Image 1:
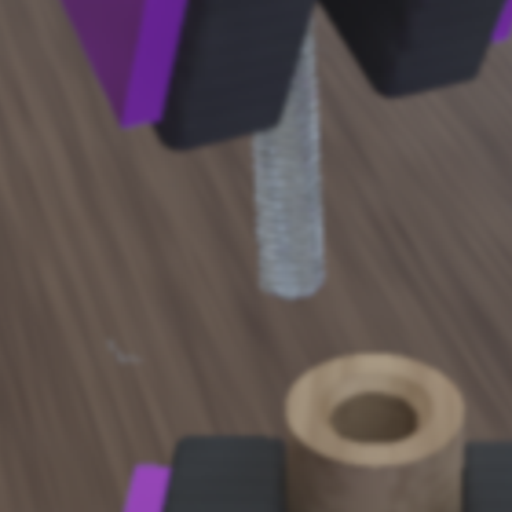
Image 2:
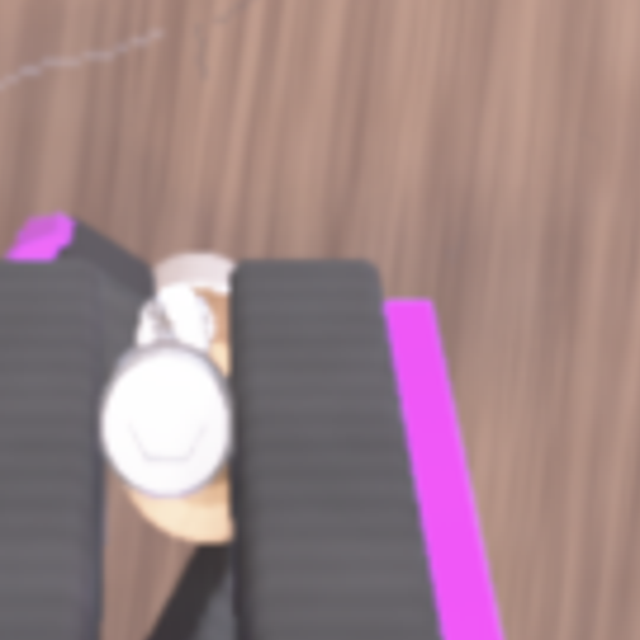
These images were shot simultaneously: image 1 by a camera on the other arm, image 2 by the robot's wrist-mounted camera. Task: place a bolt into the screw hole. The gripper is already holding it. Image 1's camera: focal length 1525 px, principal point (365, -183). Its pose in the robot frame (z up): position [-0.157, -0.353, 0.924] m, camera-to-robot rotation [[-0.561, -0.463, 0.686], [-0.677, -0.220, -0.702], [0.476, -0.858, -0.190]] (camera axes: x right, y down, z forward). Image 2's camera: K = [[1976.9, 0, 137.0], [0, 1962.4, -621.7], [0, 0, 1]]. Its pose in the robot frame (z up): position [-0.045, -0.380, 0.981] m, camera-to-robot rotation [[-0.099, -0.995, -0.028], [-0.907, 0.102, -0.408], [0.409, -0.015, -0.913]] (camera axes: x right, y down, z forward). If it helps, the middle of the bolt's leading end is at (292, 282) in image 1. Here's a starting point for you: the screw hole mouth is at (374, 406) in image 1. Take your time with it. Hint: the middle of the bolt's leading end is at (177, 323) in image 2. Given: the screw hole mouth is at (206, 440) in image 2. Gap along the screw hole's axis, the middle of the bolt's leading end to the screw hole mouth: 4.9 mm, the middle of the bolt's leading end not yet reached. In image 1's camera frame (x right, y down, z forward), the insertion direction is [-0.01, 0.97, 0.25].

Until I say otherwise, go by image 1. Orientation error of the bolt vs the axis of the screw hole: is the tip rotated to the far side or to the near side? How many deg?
1 deg to the near side
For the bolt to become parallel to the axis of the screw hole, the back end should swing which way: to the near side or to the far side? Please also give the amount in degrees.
1 deg to the near side
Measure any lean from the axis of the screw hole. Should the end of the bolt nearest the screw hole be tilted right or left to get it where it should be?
left
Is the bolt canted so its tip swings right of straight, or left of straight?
Right
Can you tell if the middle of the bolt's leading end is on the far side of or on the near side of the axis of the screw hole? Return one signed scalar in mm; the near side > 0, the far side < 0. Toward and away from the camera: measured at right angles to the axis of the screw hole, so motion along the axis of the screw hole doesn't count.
-6
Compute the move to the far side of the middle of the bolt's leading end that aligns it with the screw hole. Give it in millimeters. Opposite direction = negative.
-6
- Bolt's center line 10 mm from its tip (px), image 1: (285, 135)
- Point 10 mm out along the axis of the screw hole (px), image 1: (376, 257)
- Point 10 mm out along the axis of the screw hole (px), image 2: (210, 493)
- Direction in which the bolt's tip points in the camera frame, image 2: [0.04, 0.27, 0.96]
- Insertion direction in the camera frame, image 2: [0.01, 0.24, 0.97]
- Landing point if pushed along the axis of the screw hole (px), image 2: (176, 304)
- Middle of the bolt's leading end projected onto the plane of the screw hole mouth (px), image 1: (292, 351)
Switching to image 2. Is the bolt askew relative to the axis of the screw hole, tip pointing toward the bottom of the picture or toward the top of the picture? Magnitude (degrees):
2 deg down
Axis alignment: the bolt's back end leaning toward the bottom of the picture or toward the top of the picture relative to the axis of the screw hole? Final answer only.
Up
